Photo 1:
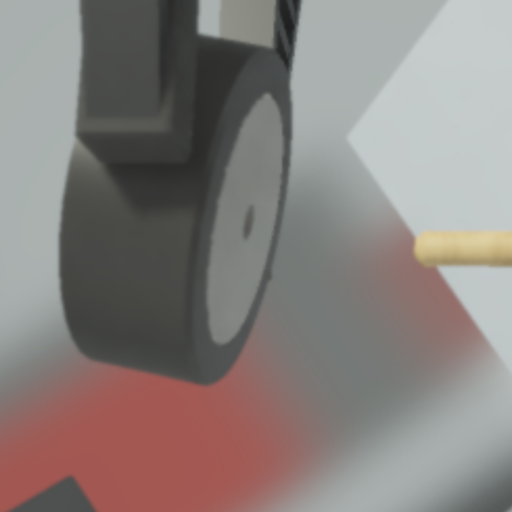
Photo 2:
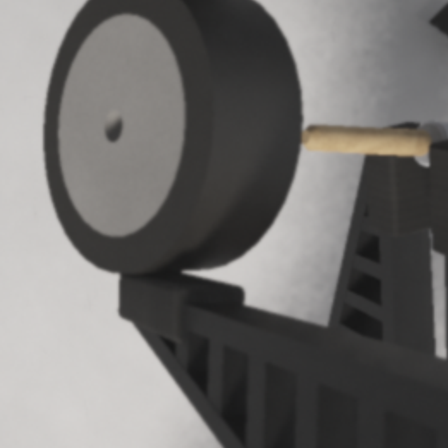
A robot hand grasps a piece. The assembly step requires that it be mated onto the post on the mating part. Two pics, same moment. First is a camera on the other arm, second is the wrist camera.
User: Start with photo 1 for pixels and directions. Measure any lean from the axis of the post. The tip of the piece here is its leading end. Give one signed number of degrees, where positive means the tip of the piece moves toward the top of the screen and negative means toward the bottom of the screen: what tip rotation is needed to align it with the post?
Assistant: 12
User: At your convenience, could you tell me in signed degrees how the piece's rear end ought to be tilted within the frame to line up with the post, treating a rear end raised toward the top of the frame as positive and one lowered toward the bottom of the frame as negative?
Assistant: -12°
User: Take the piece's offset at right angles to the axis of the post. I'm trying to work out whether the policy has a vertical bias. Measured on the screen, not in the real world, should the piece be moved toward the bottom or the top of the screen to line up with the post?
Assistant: Bottom
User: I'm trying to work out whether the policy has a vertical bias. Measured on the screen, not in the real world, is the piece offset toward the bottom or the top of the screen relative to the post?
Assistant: Top
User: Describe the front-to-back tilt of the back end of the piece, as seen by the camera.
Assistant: Leaning away from the camera
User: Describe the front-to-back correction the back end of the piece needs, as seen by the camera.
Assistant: Leaning toward the camera
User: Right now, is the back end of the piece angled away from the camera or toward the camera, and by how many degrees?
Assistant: Away from the camera, 2 degrees
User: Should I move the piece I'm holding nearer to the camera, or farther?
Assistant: I should move it nearer.
